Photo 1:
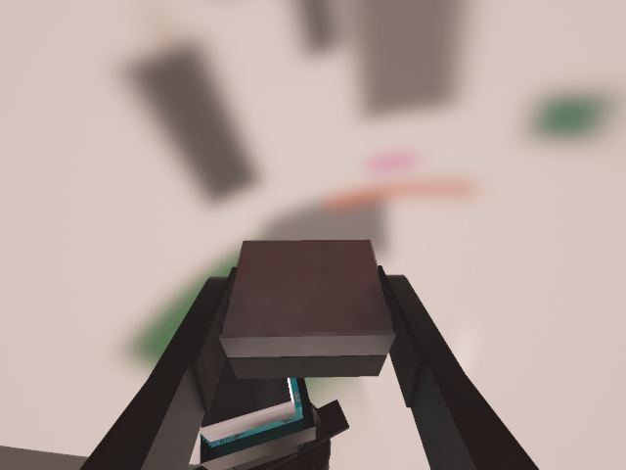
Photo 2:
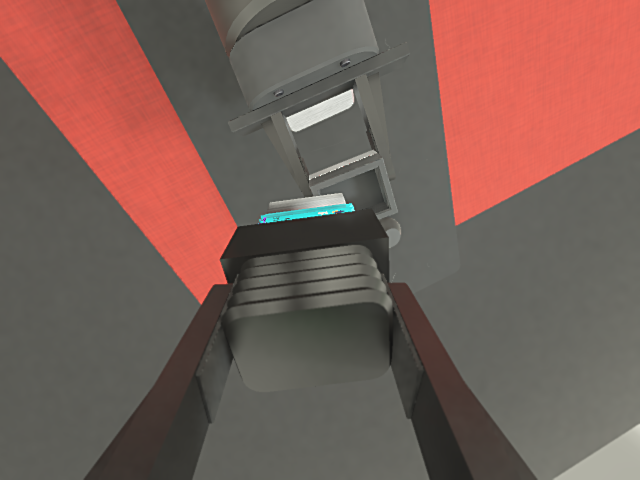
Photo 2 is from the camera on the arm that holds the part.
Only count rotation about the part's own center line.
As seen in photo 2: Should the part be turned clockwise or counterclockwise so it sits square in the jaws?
clockwise
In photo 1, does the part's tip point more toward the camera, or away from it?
toward
